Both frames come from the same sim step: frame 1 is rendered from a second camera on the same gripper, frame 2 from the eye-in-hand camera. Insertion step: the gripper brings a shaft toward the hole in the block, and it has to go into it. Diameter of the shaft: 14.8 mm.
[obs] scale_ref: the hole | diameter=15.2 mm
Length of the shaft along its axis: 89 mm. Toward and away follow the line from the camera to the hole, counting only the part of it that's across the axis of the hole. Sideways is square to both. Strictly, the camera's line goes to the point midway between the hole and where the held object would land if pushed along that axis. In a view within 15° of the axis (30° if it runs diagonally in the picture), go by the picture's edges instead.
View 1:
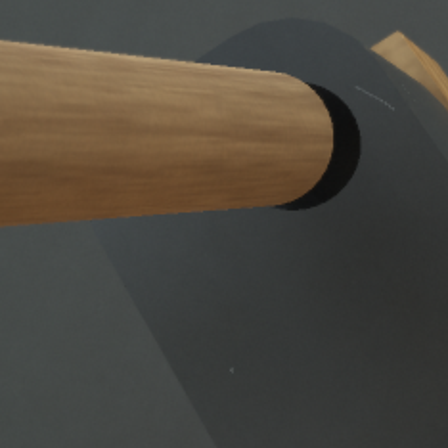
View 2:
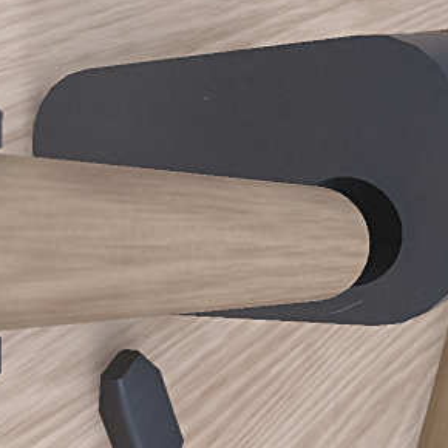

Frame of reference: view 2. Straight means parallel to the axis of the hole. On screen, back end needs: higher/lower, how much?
Lower, 8°
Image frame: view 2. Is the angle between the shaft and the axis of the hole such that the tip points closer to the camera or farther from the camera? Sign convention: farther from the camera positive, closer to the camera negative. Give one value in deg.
+4
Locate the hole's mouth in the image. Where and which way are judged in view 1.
(291, 145)
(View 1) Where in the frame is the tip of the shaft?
(268, 138)
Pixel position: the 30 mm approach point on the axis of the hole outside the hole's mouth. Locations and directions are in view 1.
(213, 121)
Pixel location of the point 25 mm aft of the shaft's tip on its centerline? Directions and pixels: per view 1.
(162, 136)
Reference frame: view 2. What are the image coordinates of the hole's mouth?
(344, 232)
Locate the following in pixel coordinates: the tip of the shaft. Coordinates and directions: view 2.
(313, 243)
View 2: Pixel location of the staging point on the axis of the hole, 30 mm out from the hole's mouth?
(246, 269)
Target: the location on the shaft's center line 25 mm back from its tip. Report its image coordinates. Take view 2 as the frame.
(225, 243)
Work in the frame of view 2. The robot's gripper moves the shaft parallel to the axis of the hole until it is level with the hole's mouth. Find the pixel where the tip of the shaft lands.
(343, 232)
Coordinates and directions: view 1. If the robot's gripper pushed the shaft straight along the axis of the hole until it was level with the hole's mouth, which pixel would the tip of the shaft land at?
(292, 146)
